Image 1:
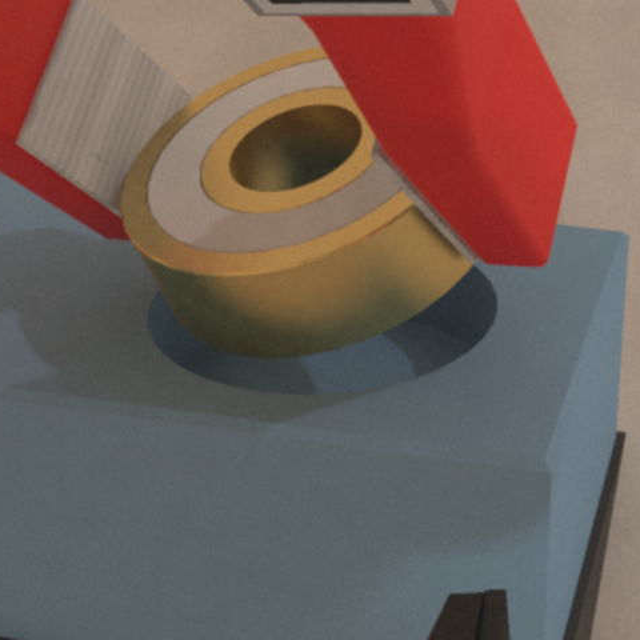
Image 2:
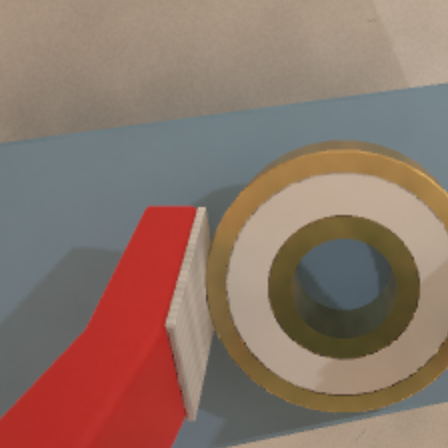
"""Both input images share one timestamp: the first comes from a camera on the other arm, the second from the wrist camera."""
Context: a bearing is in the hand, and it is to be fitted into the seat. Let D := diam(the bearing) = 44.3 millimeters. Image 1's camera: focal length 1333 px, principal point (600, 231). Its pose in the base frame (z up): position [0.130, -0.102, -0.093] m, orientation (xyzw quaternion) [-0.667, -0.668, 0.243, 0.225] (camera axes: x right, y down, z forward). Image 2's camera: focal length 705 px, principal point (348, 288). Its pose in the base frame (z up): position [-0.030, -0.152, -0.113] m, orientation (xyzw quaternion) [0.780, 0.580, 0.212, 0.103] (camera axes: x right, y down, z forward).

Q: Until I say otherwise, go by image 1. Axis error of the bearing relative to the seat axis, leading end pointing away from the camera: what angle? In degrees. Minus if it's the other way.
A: 14

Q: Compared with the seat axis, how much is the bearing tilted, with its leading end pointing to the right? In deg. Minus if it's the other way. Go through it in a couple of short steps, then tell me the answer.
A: Leading end at (332, 229)
10 mm back along its center line: (306, 170)
If it were straight, that would be at (329, 157)
The difference has a component of 23.8 px to the left
At about 8.18 px/mm, that's 23.8 / 8.18 = 2.9 mm
Its back end leans asin(2.9 / 10) = 17° that way, so its leading end points to the right
Final answer: 17

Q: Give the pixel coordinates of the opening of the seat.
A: (326, 303)

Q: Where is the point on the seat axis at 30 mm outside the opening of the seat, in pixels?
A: (317, 87)

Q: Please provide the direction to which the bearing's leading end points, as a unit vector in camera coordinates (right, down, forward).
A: [0.19, 0.73, 0.65]

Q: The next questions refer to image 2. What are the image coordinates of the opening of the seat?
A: (330, 271)

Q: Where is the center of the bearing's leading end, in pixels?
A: (344, 265)

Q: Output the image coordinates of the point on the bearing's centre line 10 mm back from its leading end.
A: (344, 282)

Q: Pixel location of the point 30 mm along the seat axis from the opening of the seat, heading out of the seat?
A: (354, 258)

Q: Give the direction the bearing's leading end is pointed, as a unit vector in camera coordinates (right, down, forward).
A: [-0.01, -0.31, 0.95]

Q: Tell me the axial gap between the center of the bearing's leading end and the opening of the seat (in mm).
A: 10.8

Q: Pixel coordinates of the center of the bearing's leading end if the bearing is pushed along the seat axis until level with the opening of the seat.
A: (336, 269)

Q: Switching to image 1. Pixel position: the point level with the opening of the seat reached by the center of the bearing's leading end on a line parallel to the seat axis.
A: (335, 303)
